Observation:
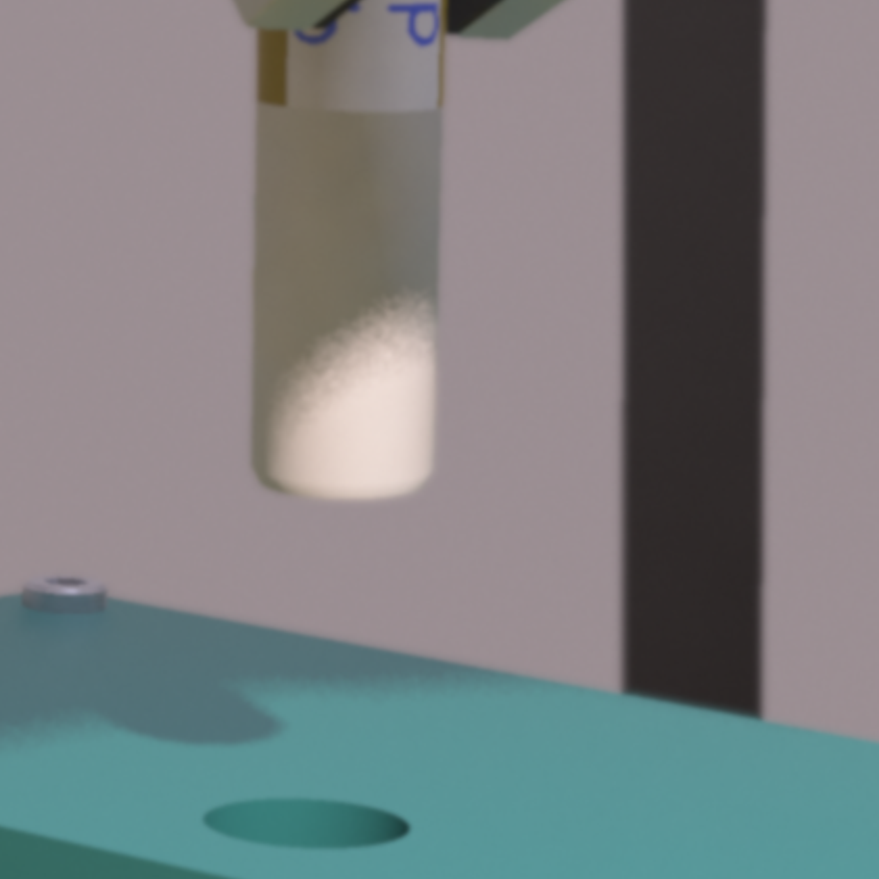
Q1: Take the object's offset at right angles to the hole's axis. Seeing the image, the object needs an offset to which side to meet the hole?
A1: The left
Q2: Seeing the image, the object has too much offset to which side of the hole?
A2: The right
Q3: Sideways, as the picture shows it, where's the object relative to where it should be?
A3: Too far right
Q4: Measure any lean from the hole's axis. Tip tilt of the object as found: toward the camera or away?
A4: As found, the tip is tilted 3° away from the camera.
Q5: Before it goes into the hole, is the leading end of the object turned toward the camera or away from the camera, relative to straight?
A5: away
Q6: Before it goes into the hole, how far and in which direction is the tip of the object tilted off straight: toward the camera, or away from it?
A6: 3° away from the camera
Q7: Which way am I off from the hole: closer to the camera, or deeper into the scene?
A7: Deeper into the scene.
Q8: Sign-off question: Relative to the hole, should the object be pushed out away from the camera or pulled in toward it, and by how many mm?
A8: In toward the camera, 0.9 mm
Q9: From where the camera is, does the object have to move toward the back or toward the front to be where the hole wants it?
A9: front
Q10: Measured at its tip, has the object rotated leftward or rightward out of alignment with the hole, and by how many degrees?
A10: Rightward, 3°
